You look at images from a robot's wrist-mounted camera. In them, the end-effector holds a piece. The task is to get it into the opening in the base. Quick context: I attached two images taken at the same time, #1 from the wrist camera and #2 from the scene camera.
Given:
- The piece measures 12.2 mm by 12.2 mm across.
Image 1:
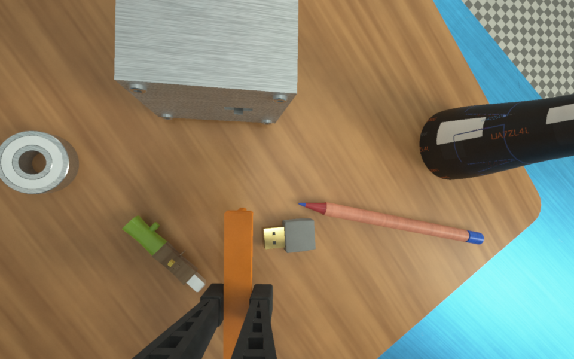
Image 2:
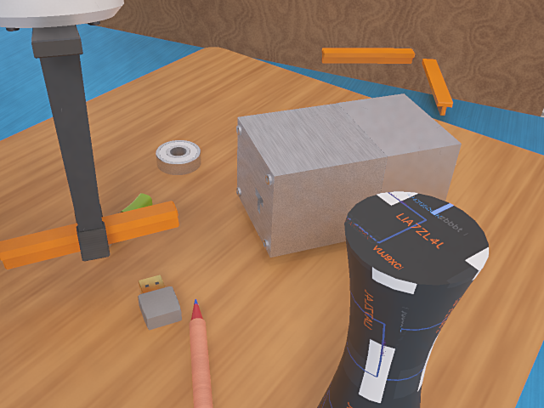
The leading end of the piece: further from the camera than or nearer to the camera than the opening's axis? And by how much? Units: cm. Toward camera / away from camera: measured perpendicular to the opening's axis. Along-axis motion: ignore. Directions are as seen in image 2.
0.33 cm nearer
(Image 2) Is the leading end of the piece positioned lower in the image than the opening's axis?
No
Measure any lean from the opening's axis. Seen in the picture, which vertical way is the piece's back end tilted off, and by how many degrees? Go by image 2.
Down, 3°
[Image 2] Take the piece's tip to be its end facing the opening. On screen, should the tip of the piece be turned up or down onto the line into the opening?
down
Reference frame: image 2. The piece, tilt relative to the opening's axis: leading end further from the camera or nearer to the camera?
Nearer
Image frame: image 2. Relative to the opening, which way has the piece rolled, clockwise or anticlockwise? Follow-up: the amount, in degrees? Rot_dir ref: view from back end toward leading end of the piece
12° anticlockwise
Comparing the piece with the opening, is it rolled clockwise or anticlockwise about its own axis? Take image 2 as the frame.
Anticlockwise
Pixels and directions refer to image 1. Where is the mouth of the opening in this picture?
(238, 111)
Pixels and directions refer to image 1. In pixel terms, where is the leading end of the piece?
(240, 209)
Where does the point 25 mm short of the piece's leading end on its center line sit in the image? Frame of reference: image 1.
(239, 262)
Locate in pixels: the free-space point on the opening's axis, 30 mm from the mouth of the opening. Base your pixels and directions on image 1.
(237, 174)
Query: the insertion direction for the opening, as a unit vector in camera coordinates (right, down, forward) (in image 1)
[0.01, -1.00, 0.01]
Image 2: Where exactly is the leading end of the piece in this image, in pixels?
(177, 215)
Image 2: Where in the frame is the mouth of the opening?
(259, 202)
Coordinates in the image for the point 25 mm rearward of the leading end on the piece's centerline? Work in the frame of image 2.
(129, 226)
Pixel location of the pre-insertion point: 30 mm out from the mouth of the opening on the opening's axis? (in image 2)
(206, 212)
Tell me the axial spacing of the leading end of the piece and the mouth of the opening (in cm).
4.63
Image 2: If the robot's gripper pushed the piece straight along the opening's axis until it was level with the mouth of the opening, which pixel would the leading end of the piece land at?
(260, 199)
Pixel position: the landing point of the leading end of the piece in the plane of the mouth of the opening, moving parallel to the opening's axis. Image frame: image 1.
(242, 109)
